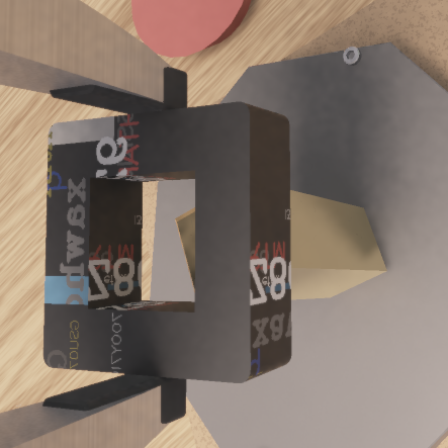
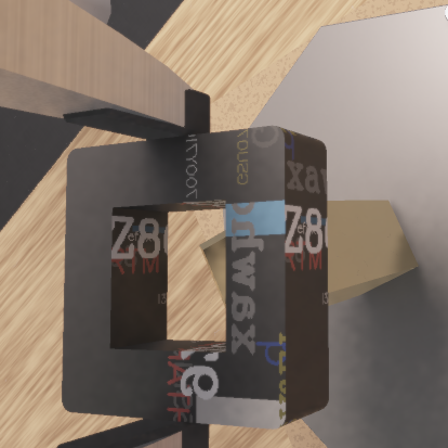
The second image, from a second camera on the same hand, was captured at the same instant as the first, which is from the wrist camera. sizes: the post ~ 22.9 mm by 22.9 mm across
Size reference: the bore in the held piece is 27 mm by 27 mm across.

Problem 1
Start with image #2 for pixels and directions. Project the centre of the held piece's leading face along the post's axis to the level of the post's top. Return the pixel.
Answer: (246, 269)
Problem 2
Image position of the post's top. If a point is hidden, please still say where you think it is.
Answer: (250, 270)
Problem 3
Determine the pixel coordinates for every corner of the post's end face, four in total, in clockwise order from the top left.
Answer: (202, 249), (267, 213), (301, 292), (235, 326)
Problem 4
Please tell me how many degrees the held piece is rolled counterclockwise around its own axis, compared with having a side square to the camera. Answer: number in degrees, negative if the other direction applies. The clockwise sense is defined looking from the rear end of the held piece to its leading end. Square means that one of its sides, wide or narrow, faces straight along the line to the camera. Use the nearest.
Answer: -1
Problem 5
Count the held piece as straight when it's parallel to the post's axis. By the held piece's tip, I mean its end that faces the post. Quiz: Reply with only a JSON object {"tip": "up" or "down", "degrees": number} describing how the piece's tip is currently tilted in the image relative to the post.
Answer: {"tip": "down", "degrees": 5}
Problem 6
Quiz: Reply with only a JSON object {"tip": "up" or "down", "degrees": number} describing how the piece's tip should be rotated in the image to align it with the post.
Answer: {"tip": "up", "degrees": 5}
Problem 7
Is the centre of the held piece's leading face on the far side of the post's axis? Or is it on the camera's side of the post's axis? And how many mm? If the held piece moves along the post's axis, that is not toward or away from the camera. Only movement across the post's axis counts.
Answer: far side, 1.0 mm
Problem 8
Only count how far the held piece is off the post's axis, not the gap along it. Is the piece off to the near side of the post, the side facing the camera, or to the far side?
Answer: far
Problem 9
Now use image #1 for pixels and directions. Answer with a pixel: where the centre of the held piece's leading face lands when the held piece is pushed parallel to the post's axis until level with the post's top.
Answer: (218, 242)
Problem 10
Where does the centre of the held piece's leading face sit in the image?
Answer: (189, 239)
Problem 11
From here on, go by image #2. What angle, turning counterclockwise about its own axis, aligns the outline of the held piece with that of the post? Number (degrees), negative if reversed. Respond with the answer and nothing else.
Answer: +23
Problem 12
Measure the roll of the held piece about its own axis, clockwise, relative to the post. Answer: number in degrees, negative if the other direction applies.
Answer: +23
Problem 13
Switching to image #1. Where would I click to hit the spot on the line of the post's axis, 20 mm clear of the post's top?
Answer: (149, 235)
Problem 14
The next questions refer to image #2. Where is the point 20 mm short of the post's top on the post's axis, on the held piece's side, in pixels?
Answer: (187, 282)
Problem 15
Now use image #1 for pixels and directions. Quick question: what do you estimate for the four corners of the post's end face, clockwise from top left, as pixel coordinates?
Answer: (176, 221), (235, 188), (257, 262), (195, 293)
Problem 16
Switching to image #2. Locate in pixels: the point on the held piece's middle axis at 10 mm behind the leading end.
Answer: (183, 275)
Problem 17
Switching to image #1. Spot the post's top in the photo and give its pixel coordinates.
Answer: (215, 241)
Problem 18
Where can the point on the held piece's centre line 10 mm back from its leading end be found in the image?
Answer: (156, 241)
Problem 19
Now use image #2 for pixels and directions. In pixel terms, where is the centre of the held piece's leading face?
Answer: (218, 274)
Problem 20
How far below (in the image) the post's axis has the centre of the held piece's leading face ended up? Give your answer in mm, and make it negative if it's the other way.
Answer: -0.4
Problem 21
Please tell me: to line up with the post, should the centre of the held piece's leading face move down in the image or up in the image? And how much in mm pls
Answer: down, 0.4 mm
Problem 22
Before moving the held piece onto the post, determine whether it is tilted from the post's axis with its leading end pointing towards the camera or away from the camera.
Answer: towards
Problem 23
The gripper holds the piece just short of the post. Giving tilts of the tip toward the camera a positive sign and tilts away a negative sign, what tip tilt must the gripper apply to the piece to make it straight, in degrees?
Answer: -2°
